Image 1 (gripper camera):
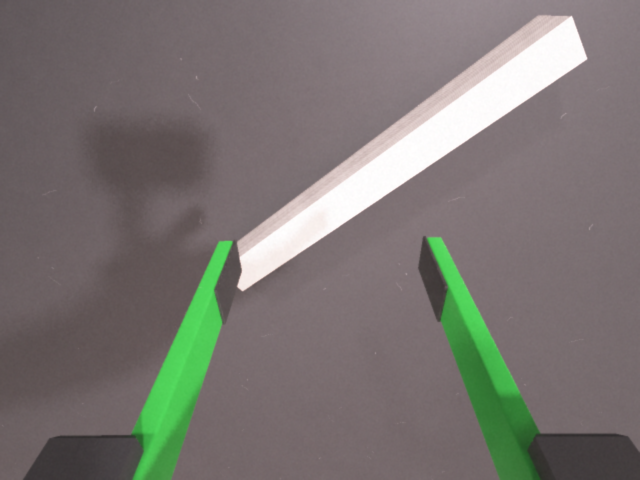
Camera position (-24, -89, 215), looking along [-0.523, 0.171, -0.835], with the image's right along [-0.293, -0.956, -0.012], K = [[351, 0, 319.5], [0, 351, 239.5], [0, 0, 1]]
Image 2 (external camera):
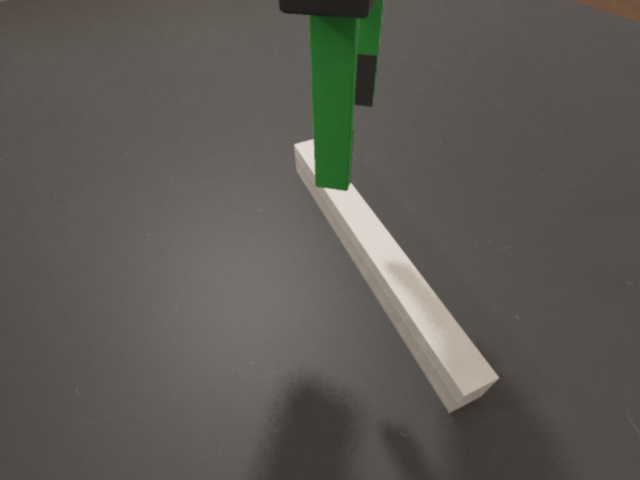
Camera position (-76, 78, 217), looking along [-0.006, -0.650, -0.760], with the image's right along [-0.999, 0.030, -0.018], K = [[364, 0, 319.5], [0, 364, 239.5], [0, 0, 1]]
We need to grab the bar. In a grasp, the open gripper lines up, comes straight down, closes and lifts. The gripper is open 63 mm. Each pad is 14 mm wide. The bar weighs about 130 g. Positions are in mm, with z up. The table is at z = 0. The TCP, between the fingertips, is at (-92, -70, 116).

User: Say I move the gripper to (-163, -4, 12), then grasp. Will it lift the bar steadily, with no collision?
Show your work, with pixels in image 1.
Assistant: Open fingertips: (225, 267) and (310, 266)
Their height above the table: 12 mm
Way in: clear.
The fingers overlap it by 17 mm from their tips.
They only catch its edge, so the first finger pushes it aside.
Answer: No.
